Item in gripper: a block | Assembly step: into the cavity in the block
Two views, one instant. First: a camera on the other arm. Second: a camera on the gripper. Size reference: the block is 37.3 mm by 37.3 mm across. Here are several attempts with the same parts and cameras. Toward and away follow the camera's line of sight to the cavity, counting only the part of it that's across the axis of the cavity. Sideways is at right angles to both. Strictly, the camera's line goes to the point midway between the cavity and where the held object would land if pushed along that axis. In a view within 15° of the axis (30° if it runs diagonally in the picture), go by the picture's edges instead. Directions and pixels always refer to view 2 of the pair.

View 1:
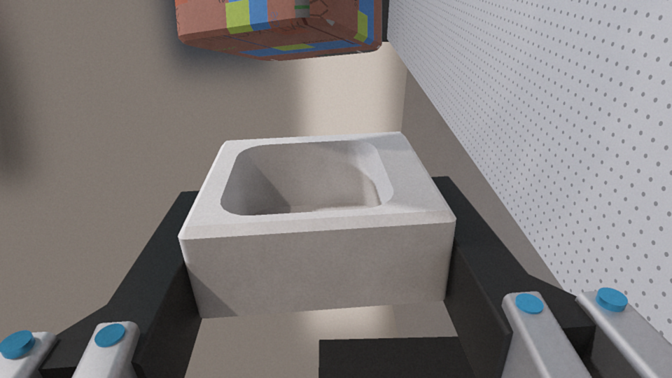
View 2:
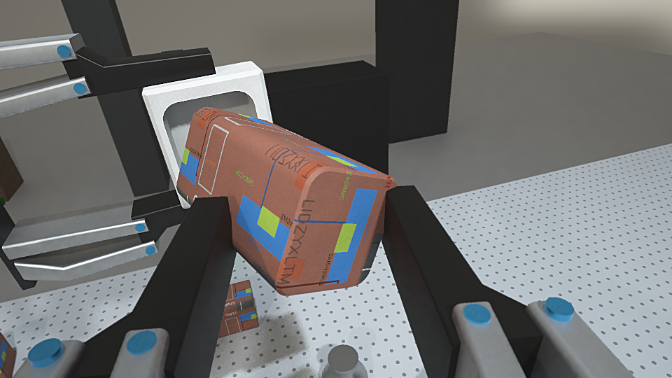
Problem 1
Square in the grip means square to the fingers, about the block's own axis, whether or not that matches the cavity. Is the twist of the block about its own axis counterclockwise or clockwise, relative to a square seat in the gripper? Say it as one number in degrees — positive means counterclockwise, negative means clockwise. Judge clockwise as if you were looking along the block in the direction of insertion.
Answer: -24

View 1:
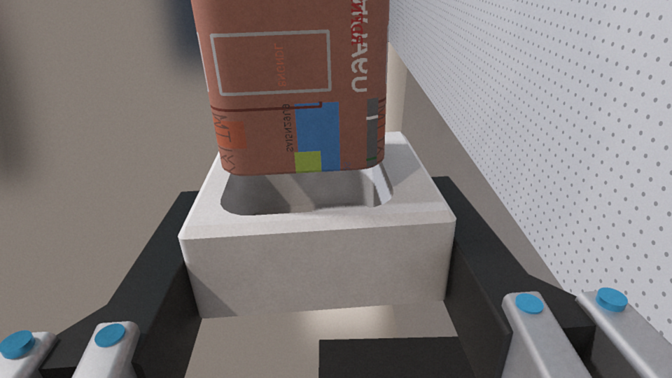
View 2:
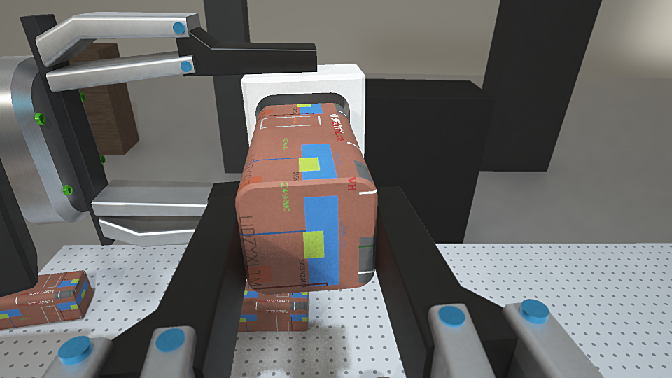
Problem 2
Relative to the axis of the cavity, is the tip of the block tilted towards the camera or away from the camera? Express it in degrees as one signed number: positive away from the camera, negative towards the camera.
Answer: 0
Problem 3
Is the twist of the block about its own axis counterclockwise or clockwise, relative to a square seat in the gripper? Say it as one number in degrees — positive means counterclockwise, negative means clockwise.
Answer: 0

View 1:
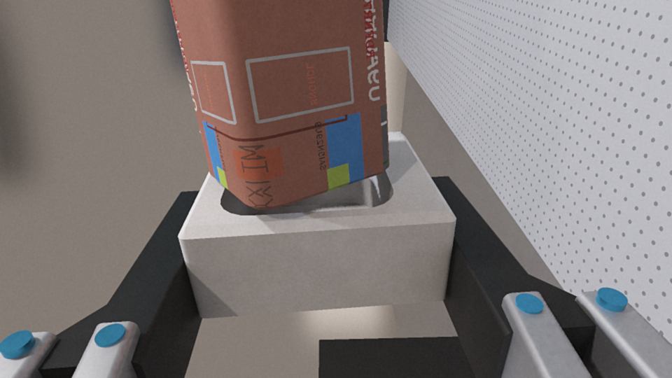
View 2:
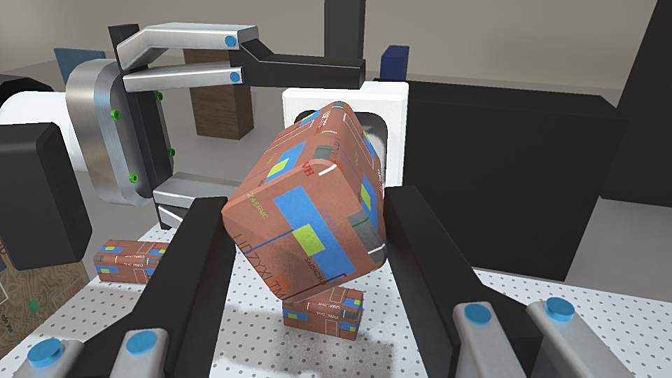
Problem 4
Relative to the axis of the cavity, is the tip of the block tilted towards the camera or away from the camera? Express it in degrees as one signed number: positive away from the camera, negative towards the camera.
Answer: +6
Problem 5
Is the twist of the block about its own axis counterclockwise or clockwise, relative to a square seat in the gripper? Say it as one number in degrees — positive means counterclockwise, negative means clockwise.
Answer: +29
